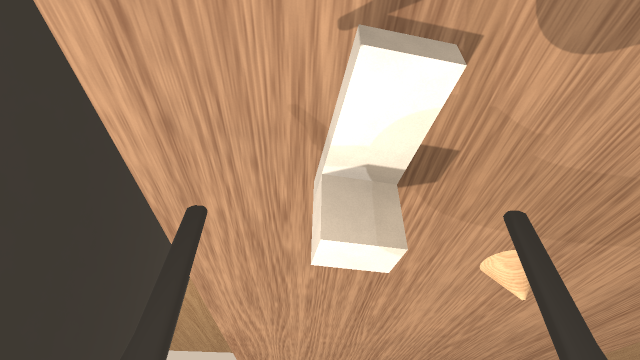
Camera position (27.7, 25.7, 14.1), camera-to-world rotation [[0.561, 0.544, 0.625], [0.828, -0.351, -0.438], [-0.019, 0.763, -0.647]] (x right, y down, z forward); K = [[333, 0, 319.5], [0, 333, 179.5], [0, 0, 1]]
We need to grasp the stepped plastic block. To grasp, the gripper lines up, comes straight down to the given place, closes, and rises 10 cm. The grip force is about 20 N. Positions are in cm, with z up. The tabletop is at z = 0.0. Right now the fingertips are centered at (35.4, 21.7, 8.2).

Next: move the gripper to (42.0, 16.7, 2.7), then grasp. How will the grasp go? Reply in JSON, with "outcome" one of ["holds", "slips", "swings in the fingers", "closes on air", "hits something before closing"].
{"outcome": "slips"}

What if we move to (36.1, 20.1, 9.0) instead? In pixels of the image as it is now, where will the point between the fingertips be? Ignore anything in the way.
(324, 257)

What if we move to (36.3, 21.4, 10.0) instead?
(365, 280)
